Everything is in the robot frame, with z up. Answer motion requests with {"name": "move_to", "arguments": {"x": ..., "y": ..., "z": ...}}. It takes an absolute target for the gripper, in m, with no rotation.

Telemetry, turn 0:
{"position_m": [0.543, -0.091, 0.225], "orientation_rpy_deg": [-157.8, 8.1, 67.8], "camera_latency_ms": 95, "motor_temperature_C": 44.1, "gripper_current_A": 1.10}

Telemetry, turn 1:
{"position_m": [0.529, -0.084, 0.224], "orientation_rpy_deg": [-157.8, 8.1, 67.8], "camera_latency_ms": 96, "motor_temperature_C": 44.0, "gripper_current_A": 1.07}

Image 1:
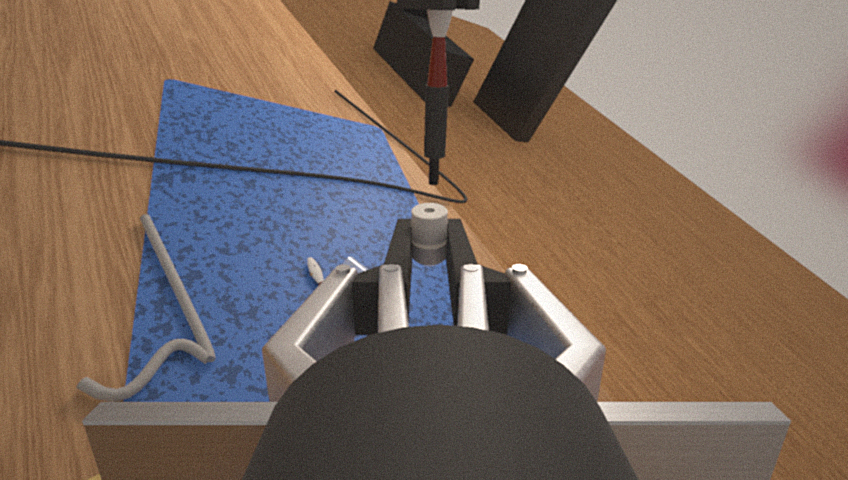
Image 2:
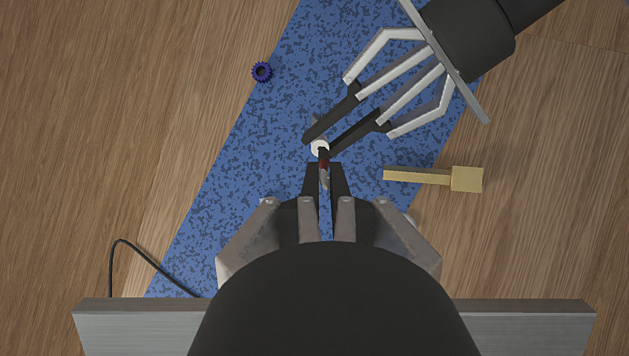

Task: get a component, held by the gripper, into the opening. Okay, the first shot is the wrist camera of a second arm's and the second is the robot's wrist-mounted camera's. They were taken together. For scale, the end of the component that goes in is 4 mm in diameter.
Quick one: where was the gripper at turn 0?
[0.543, -0.091, 0.225]
